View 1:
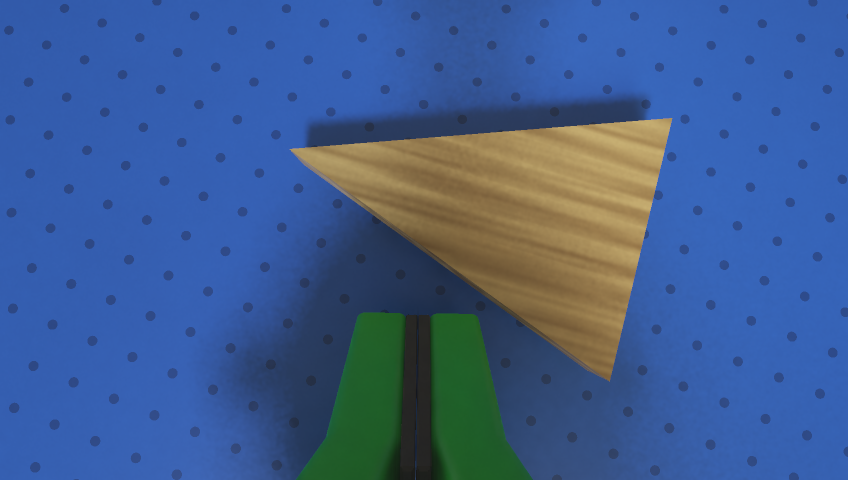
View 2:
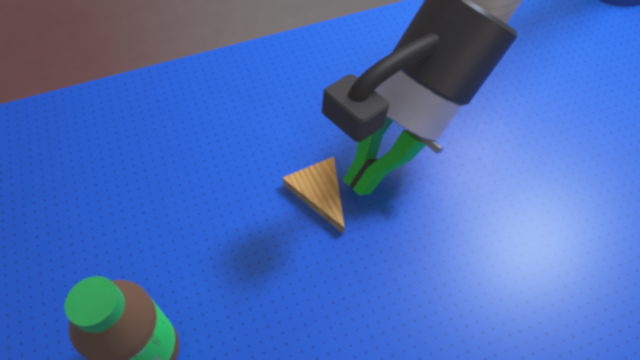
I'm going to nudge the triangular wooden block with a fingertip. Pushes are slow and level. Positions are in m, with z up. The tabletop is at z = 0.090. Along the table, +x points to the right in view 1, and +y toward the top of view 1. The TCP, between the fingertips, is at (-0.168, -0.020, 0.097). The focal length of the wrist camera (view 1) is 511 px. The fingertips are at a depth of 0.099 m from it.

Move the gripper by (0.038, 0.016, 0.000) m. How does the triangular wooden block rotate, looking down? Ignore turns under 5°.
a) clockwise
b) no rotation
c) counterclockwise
c

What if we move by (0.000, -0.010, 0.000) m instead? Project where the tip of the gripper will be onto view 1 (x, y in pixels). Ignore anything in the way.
(416, 403)

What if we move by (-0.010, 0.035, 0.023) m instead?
(351, 140)
